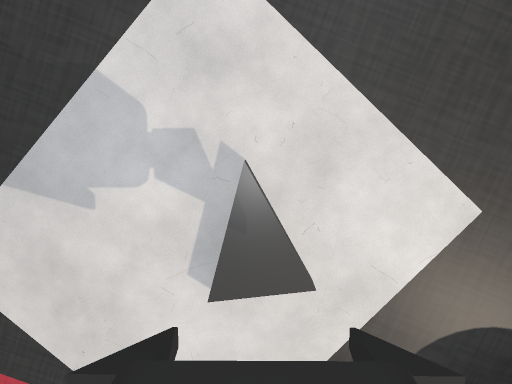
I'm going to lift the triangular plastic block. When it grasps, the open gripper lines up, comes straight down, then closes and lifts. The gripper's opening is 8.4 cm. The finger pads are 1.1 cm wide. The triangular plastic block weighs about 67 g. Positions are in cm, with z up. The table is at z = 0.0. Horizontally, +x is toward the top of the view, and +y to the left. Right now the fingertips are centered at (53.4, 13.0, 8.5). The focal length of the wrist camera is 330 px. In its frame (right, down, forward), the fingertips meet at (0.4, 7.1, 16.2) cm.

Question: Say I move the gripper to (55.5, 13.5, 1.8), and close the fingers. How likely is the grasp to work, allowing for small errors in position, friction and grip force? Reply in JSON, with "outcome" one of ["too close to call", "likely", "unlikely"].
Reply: {"outcome": "too close to call"}
